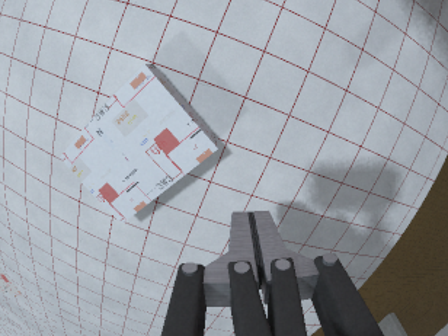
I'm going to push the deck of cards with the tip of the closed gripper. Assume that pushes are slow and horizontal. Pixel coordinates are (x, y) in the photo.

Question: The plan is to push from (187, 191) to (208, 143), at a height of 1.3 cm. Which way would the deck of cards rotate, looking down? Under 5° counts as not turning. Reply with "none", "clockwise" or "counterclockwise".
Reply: counterclockwise

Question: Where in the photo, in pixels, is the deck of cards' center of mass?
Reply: (133, 149)
